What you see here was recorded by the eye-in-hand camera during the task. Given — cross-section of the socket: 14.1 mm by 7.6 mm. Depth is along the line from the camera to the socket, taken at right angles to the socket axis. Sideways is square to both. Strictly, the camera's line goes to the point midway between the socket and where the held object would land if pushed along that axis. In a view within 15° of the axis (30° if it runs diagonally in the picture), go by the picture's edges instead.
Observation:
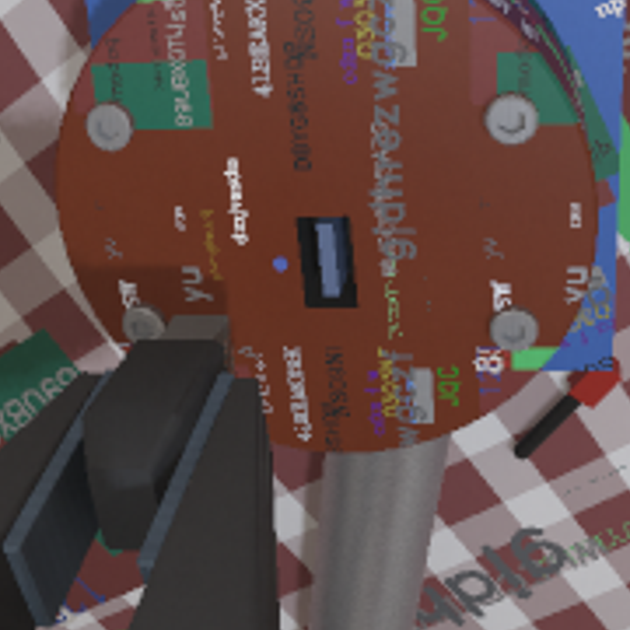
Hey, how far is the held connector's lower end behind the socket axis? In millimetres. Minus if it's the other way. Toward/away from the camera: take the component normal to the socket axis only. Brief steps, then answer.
Tip at (208, 361), socket at (327, 263)
Gap along the axis ≈ 13.7 mm
Pushed straight in, it lands at (233, 311)
Its miss has a component of 83.4 px away from the viewer
Scale that way ≈ 6.08 px/mm
Offset = 83.4 / 6.08 = 13.7 mm
=> 13.7

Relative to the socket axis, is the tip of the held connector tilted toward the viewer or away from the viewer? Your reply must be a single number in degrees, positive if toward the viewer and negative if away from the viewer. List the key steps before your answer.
If it were straight, the held connector would be seen about 36° from end-on
It's seen about 30° from end-on
Its tail end leans 36 - 30 = 6° toward the viewer, so its tip points away from the viewer
=> -6

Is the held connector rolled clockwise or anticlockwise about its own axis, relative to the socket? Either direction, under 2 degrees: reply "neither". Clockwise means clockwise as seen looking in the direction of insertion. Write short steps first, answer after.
Across its tip, its midline runs from (182, 361) to (234, 361)
Matched to the socket, that would run from (182, 361) to (234, 361)
So it's rolled about 0°
=> neither
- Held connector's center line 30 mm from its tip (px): (141, 484)
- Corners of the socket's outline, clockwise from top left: (295, 216), (350, 216), (358, 308), (305, 307)
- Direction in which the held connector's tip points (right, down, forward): [-0.04, -0.31, 0.95]
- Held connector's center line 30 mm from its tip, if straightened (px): (137, 506)
